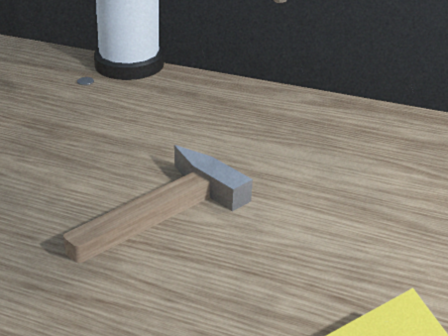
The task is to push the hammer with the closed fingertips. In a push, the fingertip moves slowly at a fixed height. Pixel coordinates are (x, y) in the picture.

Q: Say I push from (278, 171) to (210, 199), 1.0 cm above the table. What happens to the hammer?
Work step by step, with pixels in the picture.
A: In the picture, it goes mostly left.
The center of mass is at (206, 181).
The push's line passes below the center of mass.
Pushing left, below the center of mass, turns it clockwise.
Answer: It slides, and turns clockwise by about 40° (seen from above).
